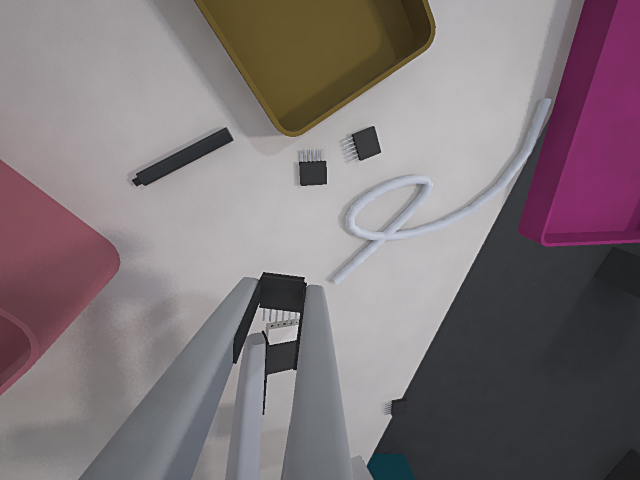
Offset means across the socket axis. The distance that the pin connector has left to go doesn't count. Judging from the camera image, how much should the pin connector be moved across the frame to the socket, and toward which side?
3.2 mm toward the right

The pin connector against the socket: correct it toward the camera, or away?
away

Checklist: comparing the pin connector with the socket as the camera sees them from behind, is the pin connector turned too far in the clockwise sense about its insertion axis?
Yes
